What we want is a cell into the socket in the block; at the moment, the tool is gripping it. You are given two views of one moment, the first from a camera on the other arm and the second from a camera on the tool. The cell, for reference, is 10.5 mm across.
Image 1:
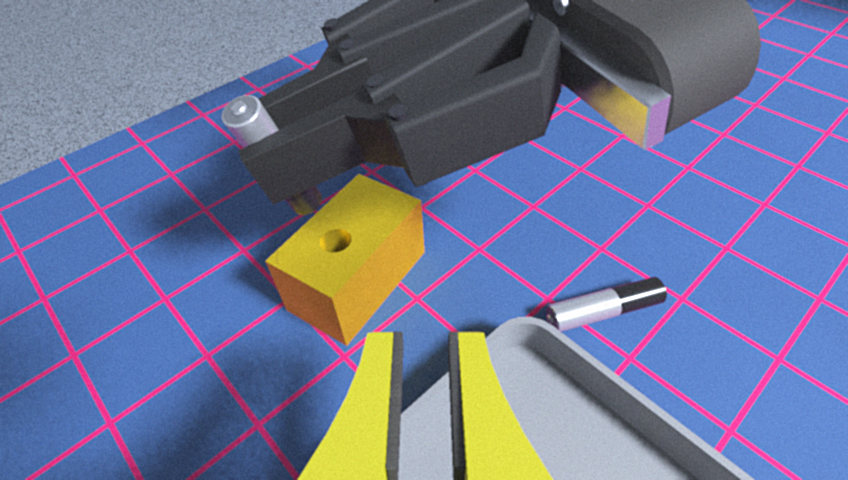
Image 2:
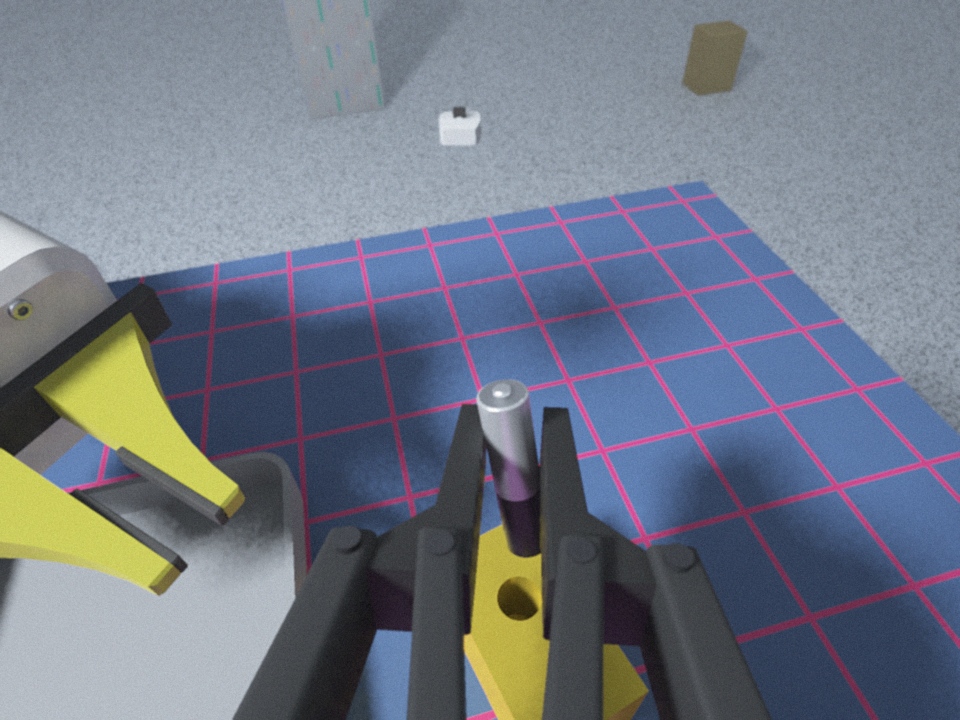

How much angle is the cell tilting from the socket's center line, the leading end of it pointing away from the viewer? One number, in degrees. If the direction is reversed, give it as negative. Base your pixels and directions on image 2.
-13

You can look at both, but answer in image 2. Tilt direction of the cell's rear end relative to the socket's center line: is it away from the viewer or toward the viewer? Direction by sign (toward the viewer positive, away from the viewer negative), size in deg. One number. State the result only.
-13

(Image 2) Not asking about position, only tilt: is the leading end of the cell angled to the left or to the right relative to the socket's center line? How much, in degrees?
9° right

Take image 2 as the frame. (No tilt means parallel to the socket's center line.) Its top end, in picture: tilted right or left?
left

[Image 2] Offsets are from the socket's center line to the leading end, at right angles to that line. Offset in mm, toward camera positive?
-6 mm

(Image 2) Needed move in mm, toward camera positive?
6 mm
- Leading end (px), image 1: [307, 201]
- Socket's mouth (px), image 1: [335, 240]
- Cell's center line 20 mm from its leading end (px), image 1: [280, 165]
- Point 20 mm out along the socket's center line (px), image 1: [325, 200]
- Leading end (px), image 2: [527, 540]
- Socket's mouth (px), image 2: [519, 598]
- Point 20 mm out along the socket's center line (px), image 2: [520, 564]
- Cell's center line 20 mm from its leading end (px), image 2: [517, 480]
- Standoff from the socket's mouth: 20 mm
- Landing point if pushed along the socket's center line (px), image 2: [525, 577]
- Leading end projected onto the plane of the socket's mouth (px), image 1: [319, 243]
